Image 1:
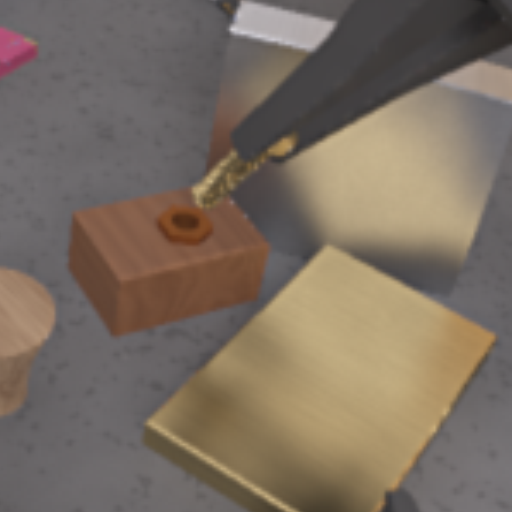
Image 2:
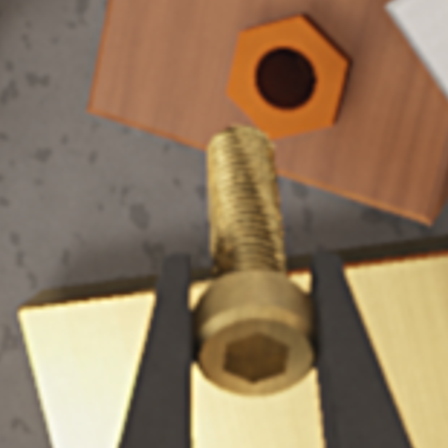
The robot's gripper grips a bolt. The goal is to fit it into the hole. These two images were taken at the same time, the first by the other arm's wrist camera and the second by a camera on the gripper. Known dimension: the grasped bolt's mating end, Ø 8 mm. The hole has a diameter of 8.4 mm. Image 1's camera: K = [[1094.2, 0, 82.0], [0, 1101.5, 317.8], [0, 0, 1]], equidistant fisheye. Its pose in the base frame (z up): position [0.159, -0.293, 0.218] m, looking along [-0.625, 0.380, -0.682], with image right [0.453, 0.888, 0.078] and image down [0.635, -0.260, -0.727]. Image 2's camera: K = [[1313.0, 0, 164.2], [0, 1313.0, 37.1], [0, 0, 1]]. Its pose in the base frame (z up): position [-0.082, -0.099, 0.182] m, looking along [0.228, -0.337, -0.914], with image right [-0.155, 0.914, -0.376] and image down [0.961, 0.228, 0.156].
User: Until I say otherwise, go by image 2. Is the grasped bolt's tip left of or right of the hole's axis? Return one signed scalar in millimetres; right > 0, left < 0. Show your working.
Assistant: Tip at (240, 150), hole at (285, 78)
Gap along the axis ≈ 12.7 mm
Pushed straight in, it lands at (272, 127)
Its miss has a component of 11.7 px left
Scale that way ≈ 7.58 px/mm
Offset = 11.7 / 7.58 = 1.5 mm
Final answer: -1.5
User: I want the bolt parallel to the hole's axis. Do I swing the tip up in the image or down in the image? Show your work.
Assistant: Tip at (240, 150)
30 mm back along its center line: (254, 332)
If it were straight, that would be at (141, 222)
The difference has a component of 109.8 px down in the image
At about 9.69 px/mm, that's 109.8 / 9.69 = 11.3 mm
Its back end leans asin(11.3 / 30) = 22° that way, so its tip points up in the image
Final answer: down
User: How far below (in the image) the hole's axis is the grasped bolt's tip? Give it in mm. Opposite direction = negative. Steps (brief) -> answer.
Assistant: Tip at (240, 150), hole at (285, 78)
Gap along the axis ≈ 12.7 mm
Pushed straight in, it lands at (272, 127)
Its miss has a component of 49.2 px down in the image
Scale that way ≈ 7.7 px/mm
Offset = 49.2 / 7.7 = 6.4 mm
Final answer: 6.4
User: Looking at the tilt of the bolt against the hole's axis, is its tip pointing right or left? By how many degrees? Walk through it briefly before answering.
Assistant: Tip at (240, 150)
30 mm back along its center line: (254, 332)
If it were straight, that would be at (141, 222)
The difference has a component of 99.0 px right
At about 9.59 px/mm, that's 99.0 / 9.59 = 10.3 mm
Its back end leans asin(10.3 / 30) = 20° that way, so its tip points left
Final answer: 20 degrees left
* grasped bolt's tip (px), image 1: (202, 199)
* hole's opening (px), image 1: (185, 221)
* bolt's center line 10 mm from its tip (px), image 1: (225, 177)
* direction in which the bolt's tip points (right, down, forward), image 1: [-0.57, 0.53, 0.63]
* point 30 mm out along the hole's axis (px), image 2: (202, 131)
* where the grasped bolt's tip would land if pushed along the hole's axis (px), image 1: (196, 234)
